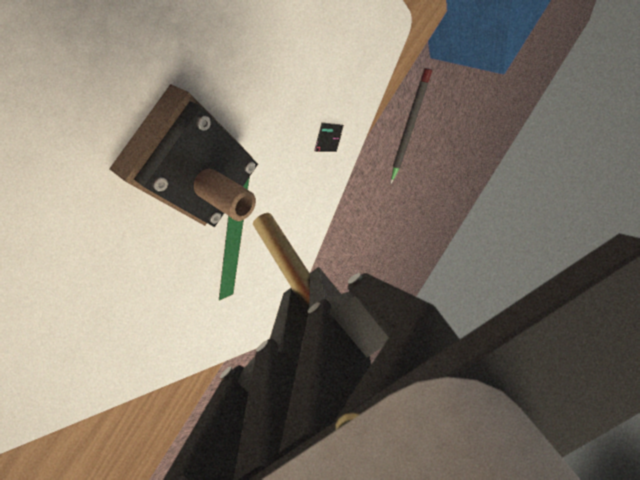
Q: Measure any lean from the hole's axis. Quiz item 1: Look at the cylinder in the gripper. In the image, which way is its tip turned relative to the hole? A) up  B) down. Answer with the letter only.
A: A

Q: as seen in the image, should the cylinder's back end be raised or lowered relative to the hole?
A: it should be raised.

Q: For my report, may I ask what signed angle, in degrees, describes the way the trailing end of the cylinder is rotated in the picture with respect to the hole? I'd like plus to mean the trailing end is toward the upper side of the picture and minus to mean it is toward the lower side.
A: -22°

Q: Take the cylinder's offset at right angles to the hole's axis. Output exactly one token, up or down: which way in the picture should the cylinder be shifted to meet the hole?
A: up

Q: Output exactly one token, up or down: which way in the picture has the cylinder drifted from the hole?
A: down

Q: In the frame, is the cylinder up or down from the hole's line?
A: It's down from the line in the frame.
